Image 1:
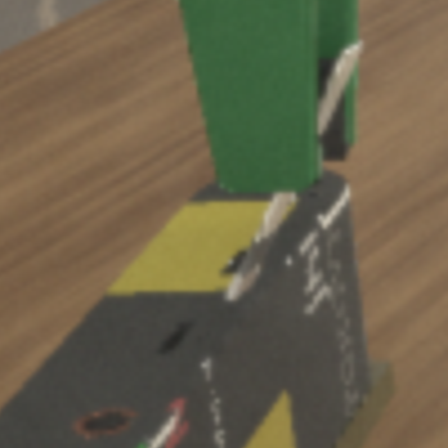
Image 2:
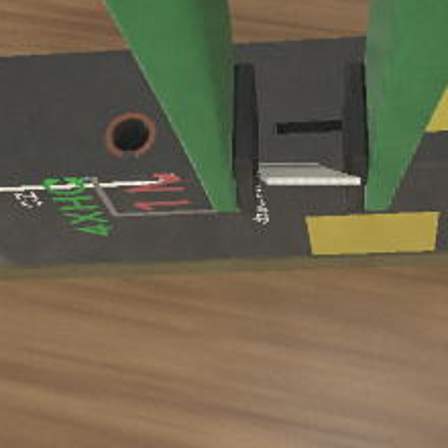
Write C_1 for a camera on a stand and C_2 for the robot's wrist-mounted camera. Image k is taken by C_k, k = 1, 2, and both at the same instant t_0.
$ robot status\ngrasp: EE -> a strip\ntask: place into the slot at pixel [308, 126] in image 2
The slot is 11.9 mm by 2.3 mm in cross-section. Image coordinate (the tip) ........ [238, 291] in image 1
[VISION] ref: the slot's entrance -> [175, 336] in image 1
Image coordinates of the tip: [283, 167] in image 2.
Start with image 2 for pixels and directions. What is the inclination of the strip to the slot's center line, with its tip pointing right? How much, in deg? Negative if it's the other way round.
-6
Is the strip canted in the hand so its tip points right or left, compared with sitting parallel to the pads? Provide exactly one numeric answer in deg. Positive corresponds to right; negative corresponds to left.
-6
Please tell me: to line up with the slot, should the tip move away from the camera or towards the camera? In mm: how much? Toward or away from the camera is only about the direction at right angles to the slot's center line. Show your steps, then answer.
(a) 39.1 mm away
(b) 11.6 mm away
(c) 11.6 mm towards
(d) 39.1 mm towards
Image 2: tip at [283, 167], slot at [308, 126]
Image 1: tip at [238, 291], slot at [175, 336]
Let g be the gap along the axis, d the offset away from image 2's camera, and s the offset to the right in image 2
s ≈ -5.5 mm
In image 2 it looks -5.9 mm out along the axis: 0.49 g + 0.87 d + 0.03 s = -5.9
In image 1 it looks 5.4 mm out along the axis: 0.93 g + 0.08 d + 0.35 s = 5.4
Solving: g = 8.9 mm, d = -11.6 mm
Answer: b
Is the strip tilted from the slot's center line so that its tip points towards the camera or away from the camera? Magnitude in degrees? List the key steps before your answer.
Tip at [283, 167]
30 mm back along its center line: [303, 176]
If it were straight, that would be at [261, 65]
The difference has a component of 99.9 px towards the camera
At about 6.61 px/mm, that's 99.9 / 6.61 = 15.1 mm
Its tail end leans asin(15.1 / 30) = 30° that way, so its tip points away from the camera
Answer: away, 30°
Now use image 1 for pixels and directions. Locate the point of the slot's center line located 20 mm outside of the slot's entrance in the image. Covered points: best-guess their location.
[159, 217]
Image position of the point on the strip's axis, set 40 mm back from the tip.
[347, 61]
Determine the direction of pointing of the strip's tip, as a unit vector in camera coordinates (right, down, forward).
[-0.44, 0.89, 0.11]
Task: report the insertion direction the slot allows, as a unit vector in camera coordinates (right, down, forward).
[0.06, 0.96, 0.26]
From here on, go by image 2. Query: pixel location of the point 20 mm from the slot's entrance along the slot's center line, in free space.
[299, 63]
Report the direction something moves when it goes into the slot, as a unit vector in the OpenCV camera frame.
[0.10, 0.46, 0.89]
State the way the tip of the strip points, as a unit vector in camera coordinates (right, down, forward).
[-0.09, -0.03, 1.00]
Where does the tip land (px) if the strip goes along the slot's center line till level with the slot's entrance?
[288, 191]
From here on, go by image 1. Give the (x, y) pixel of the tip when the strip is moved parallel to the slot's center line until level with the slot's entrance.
[245, 344]
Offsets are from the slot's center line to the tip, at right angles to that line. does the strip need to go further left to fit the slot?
yes
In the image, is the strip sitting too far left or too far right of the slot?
Right
